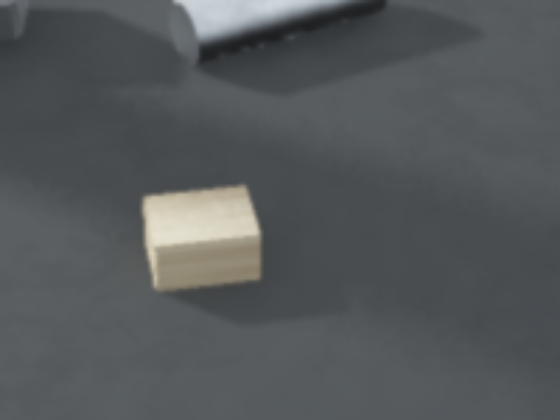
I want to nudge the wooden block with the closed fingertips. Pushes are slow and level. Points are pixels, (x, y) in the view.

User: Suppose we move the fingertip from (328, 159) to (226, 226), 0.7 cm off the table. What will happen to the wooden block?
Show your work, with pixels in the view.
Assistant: In the view, it goes mostly left.
The center of mass is at (201, 238). Projected to the push's height, it's at (202, 242).
The push's line passes through the center of mass.
Pushing left, through the center of mass, slides it with almost no turn.
Answer: It slides along with almost no turn.
